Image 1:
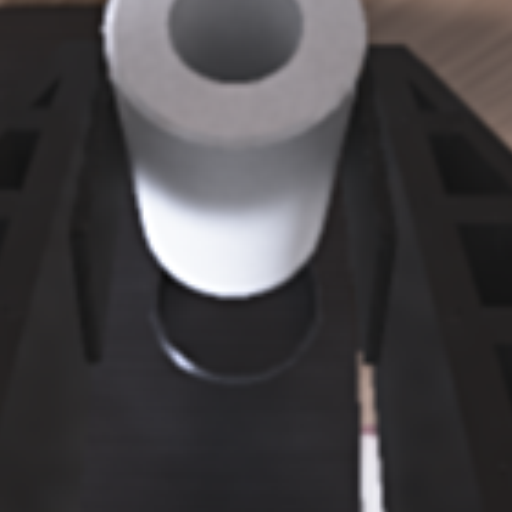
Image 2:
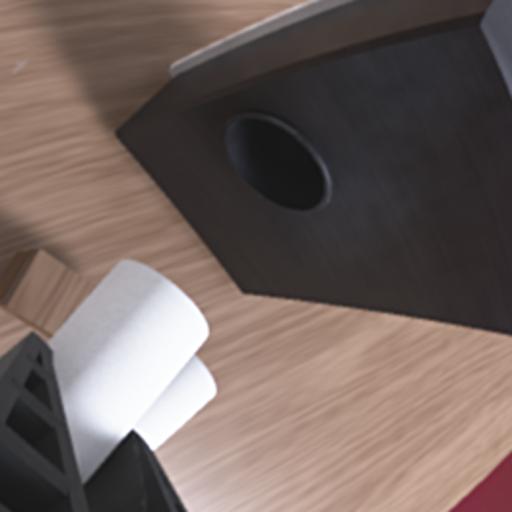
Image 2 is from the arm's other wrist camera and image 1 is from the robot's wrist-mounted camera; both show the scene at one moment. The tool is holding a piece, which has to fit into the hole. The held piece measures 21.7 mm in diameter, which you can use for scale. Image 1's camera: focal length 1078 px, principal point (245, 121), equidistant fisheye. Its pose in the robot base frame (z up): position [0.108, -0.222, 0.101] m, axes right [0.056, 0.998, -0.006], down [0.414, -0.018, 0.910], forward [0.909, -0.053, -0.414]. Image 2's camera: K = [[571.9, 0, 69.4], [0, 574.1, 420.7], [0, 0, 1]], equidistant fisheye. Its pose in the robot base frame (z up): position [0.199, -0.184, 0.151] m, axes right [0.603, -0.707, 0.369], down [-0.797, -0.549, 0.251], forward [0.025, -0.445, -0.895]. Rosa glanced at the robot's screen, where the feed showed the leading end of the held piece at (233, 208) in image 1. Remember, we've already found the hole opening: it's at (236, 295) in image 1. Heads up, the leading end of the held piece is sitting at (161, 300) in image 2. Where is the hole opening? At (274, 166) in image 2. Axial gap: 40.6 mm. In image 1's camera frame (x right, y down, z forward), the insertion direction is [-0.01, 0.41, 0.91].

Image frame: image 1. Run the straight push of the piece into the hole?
Yes. It's lined up and straight, so slide it straight in.
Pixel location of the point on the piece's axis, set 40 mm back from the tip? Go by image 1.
(235, 54)
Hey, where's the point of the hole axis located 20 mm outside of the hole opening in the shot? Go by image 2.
(222, 226)
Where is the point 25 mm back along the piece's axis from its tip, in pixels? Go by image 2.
(76, 400)
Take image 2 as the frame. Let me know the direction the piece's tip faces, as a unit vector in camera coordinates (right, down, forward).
[0.65, -0.76, 0.06]
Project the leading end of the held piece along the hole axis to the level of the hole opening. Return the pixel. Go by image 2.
(275, 168)
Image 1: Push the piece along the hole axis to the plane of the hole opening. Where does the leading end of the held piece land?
(232, 295)
